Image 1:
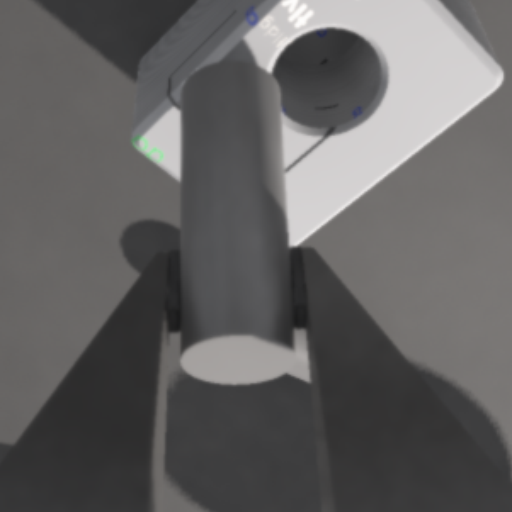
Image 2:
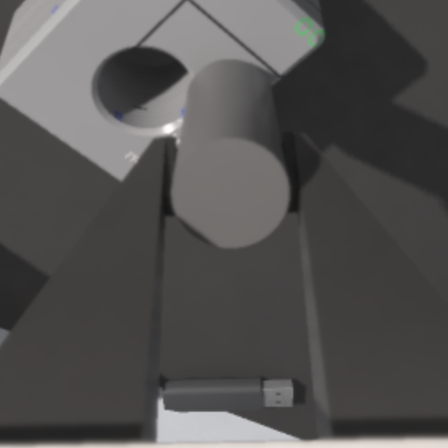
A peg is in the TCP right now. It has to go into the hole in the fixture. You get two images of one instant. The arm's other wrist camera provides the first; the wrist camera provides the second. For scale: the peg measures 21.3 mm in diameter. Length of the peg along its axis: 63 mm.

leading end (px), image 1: (230, 96)
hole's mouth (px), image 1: (326, 83)
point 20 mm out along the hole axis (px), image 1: (335, 132)
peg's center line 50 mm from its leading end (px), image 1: (236, 300)
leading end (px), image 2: (229, 102)
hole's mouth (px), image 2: (145, 92)
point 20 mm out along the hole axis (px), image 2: (139, 141)
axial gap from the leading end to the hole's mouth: 4.6 mm
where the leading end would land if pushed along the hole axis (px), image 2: (229, 91)
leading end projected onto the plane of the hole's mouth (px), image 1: (229, 85)
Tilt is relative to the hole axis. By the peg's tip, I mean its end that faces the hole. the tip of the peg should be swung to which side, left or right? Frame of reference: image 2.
left
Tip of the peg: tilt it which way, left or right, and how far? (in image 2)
2° to the left
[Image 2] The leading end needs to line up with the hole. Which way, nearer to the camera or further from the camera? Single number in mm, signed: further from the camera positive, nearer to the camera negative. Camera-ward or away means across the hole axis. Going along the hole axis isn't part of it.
1.6
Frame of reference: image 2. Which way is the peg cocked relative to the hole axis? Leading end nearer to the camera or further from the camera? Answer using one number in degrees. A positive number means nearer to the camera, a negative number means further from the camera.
-19
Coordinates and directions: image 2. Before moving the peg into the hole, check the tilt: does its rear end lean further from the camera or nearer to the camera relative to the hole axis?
nearer
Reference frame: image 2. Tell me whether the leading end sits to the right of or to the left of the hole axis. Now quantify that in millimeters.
right, 20.9 mm
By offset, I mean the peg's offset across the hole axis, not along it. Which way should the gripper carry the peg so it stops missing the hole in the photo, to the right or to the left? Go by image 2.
It should carry it to the left.
